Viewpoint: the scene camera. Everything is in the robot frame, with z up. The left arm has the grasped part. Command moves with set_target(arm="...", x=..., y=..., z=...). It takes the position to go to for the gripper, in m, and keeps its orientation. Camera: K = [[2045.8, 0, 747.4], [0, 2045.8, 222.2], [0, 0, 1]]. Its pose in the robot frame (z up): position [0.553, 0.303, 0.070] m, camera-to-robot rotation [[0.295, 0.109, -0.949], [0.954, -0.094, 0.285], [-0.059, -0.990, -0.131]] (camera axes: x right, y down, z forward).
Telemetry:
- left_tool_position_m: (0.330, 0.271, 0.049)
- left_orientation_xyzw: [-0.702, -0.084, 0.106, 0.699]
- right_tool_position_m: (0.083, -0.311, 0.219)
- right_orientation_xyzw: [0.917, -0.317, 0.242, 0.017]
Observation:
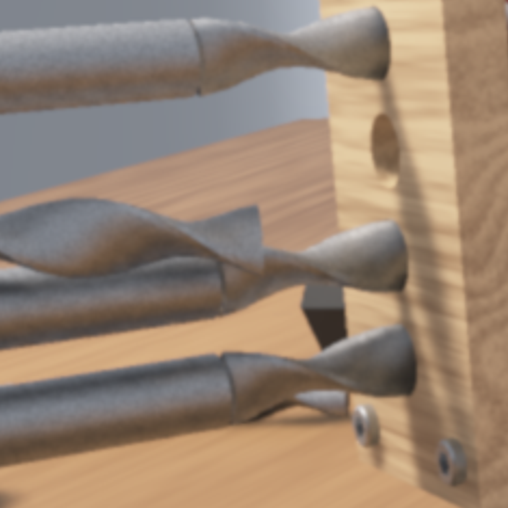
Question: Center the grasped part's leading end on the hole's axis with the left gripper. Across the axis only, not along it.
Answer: set_target(arm="left", x=0.321, y=0.269, z=0.056)
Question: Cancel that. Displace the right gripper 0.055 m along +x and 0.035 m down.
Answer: set_target(arm="right", x=0.138, y=-0.311, z=0.184)
